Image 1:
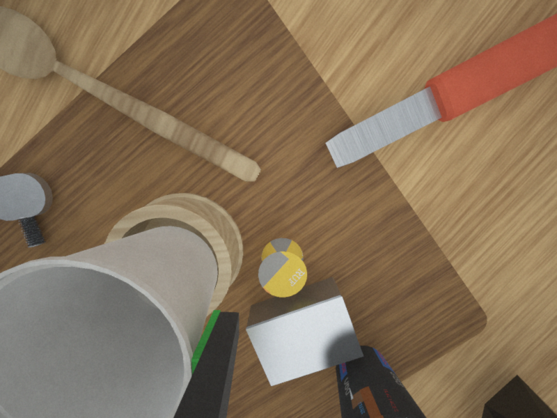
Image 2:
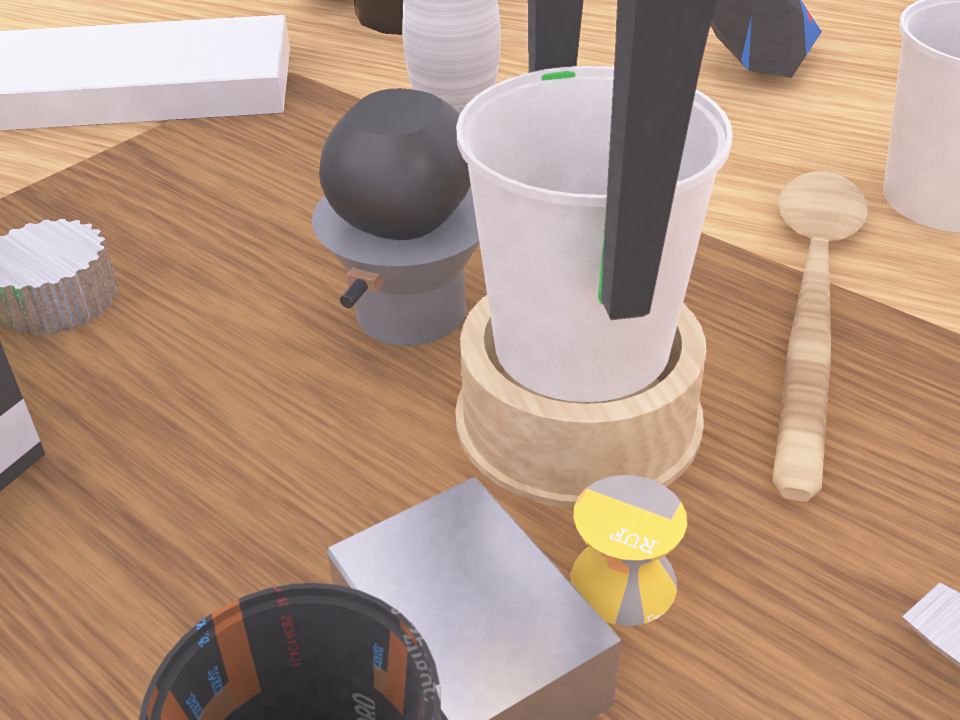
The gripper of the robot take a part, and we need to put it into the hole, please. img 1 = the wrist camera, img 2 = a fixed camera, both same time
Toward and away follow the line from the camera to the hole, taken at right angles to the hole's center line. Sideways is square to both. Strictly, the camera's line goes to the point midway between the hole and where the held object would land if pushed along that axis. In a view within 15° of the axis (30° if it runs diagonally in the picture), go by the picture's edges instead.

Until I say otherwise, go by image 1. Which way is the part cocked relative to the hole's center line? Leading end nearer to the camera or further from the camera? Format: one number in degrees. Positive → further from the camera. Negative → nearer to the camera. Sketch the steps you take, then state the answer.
If it were straight, the part would be seen about 32° from end-on
It's seen about 32° from end-on
Its rear end leans 32 - 32 = 0°
=> 0
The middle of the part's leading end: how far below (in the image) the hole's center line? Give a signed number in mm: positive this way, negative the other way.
2.3
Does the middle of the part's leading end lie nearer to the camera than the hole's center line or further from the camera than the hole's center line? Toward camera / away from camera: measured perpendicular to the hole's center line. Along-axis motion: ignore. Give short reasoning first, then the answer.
Image 1: leading end at (171, 270), hole at (166, 268)
Image 2: leading end at (582, 343), hole at (582, 337)
Let g be the gap along the axis, d the offset away from image 1's camera, and s the offset downward in image 1
s ≈ 2.3 mm
In image 1 it looks -1.0 mm out along the axis: 0.53 g + 0.85 d - 0.01 s = -1.0
In image 2 it looks -1.5 mm out along the axis: 0.78 g + 0.29 d - 0.55 s = -1.5
Solving: g = 0.2 mm, d = -1.3 mm
=> nearer
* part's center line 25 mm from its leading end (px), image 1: (144, 298)
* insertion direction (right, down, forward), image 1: [0.01, -0.18, 0.98]
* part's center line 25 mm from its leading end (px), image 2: (586, 257)
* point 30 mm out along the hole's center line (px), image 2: (587, 233)
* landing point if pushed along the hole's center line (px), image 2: (582, 344)
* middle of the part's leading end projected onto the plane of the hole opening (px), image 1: (171, 270)
